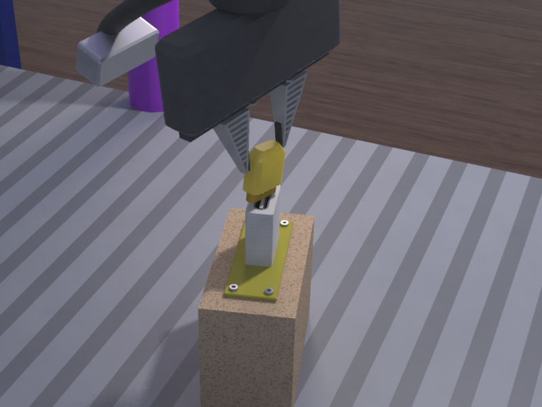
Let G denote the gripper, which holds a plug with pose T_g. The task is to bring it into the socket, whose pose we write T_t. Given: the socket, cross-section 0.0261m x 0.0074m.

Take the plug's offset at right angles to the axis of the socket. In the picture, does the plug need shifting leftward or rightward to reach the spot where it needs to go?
It needs shifting rightward.
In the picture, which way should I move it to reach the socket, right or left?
right
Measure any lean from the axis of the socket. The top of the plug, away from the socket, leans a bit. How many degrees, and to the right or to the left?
5.2° to the right
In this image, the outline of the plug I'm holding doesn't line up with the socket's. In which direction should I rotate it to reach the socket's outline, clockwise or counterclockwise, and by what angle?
Counterclockwise, 32.1°.
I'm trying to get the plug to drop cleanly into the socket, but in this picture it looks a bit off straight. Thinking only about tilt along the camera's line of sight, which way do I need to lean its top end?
Toward the camera
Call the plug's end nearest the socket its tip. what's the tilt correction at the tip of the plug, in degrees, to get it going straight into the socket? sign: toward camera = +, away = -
-3.5°
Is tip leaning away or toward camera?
toward
